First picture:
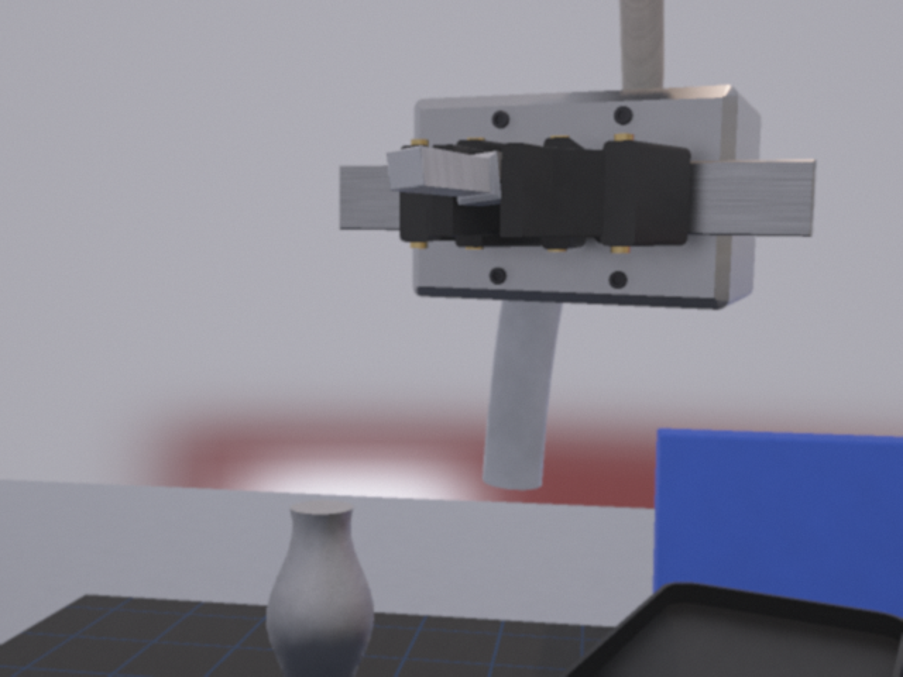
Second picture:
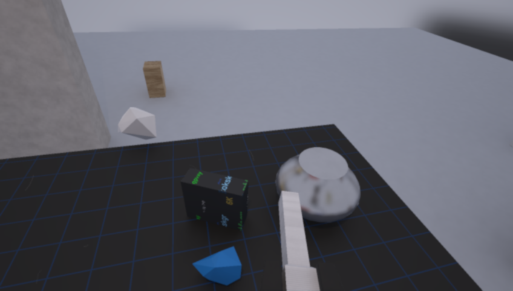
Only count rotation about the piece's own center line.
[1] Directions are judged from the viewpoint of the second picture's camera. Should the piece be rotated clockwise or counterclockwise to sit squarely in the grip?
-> Counterclockwise
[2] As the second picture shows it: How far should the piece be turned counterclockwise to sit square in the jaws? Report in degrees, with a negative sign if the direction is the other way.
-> +7
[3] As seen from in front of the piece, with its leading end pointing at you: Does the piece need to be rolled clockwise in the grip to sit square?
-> Yes
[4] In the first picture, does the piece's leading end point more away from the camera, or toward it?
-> Toward
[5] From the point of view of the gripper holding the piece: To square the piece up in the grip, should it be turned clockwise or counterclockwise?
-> Counterclockwise
